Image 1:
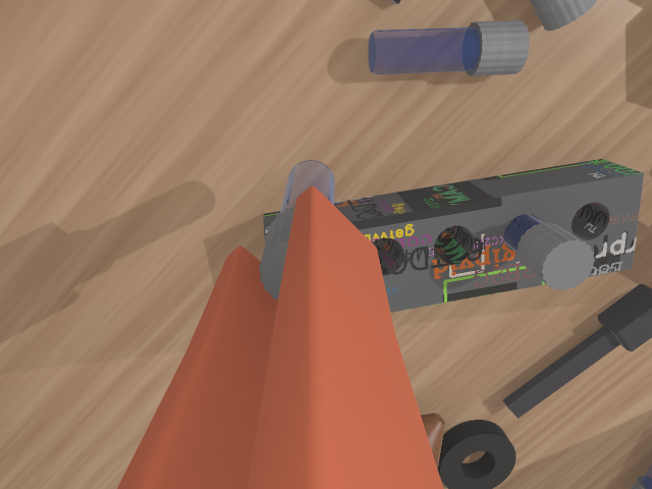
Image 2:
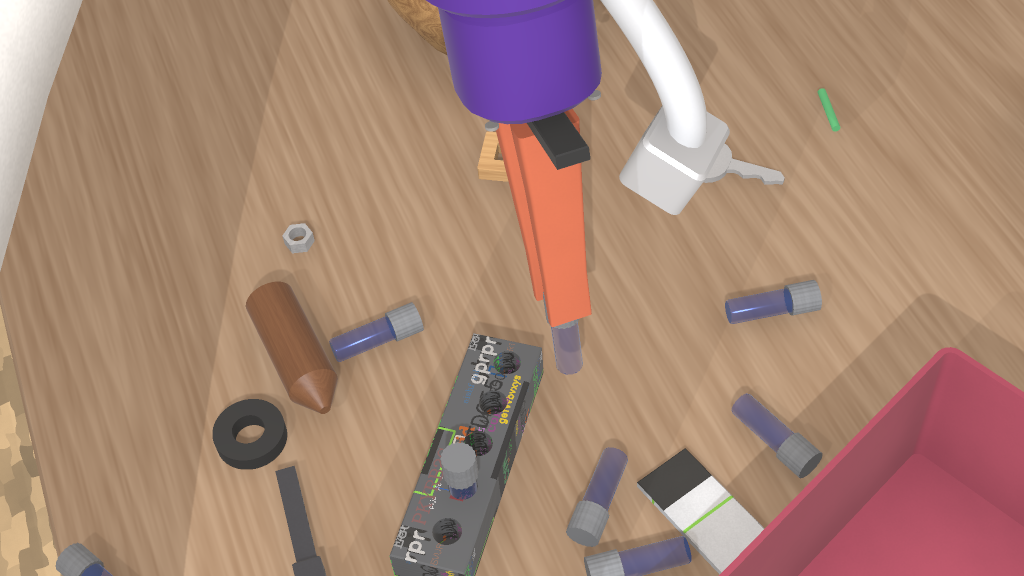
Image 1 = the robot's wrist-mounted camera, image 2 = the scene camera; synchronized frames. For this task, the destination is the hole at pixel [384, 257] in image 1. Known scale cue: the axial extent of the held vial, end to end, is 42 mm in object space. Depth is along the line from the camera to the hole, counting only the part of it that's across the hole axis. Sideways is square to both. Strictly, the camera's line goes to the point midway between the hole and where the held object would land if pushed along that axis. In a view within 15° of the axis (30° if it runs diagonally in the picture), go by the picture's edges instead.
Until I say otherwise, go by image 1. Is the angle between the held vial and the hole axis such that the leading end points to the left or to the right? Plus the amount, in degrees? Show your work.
Leading end at [311, 180]
10 mm back along its center line: [309, 197]
If it were straight, that would be at [316, 191]
The difference has a component of 8.7 px to the left
At about 4.37 px/mm, that's 8.7 / 4.37 = 2.0 mm
Its tail end leans asin(2.0 / 10) = 12° that way, so its leading end points to the right
Answer: 12° right

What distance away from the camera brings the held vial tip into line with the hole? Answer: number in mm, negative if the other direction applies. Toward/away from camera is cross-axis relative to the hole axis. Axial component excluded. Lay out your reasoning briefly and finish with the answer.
Image 1: leading end at [311, 180], hole at [384, 257]
Image 2: leading end at [569, 366], hole at [493, 402]
Let g be the gap along the axis, d the offset away from image 1's camera, and s the offset to the right in image 1
s ≈ -7.6 mm
In image 1 it looks -25.3 mm out along the axis: 0.46 g + 0.89 d + 0.05 s = -25.3
In image 2 it looks 11.2 mm out along the axis: 0.54 g + 0.04 d - 0.84 s = 11.2
Solving: g = 11.4 mm, d = -33.9 mm
Answer: 33.9

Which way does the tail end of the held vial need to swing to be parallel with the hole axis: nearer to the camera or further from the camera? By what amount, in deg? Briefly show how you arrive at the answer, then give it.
Leading end at [311, 180]
10 mm back along its center line: [309, 197]
If it were straight, that would be at [316, 191]
The difference has a component of 2.2 px further from the camera
At about 4.2 px/mm, that's 2.2 / 4.2 = 0.5 mm
Its tail end leans asin(0.5 / 10) = 3° that way, so its leading end points nearer to the camera
Answer: 3° nearer
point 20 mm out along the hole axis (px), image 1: [402, 288]
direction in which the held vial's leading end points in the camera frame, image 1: [0.02, -0.50, 0.87]
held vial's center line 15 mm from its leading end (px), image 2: [566, 340]
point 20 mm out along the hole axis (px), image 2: [489, 376]
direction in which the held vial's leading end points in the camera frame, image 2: [0.12, 0.75, 0.66]
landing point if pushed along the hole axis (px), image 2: [570, 381]
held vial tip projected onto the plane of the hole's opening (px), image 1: [306, 169]
